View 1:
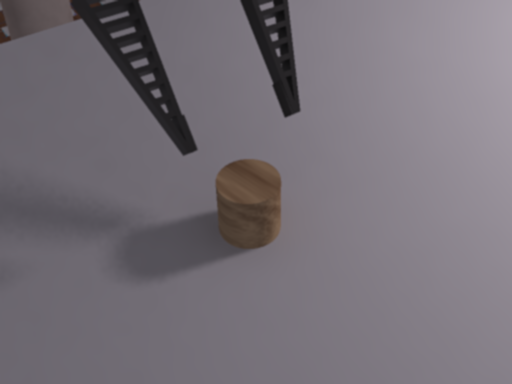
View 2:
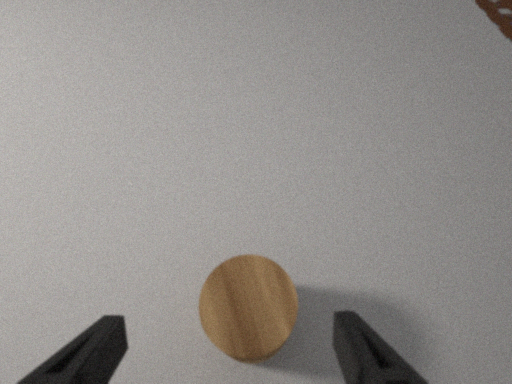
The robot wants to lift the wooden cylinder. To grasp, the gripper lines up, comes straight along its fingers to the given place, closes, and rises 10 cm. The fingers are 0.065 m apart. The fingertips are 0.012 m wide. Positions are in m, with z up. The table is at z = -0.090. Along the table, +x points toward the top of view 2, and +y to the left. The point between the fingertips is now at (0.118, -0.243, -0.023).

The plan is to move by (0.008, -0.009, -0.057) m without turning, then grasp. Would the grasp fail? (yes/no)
no
